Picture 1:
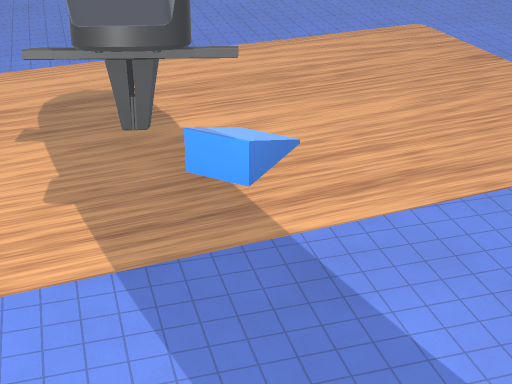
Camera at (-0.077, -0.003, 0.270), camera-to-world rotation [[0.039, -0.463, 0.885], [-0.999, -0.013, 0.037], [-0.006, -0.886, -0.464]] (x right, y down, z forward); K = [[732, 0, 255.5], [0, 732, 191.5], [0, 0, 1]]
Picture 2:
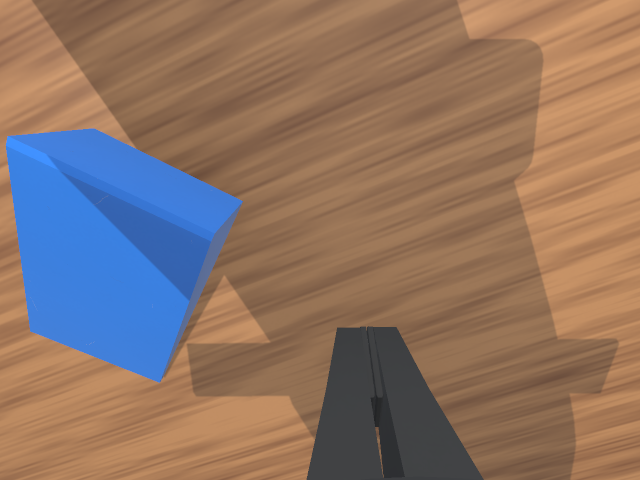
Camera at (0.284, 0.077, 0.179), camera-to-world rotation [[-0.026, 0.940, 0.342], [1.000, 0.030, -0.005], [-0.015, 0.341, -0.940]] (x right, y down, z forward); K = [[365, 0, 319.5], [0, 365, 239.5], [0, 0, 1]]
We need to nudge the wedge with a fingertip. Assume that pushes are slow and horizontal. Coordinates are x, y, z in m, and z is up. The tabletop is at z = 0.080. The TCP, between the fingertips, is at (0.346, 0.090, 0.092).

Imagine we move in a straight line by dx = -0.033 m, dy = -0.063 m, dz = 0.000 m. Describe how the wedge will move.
It slides, and turns counterclockwise by about 30° (seen from above).

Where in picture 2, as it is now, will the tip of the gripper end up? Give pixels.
(123, 222)

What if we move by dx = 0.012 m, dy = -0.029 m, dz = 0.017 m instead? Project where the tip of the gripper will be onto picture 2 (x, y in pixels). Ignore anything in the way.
(251, 419)

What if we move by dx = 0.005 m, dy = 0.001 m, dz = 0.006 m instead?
(371, 369)
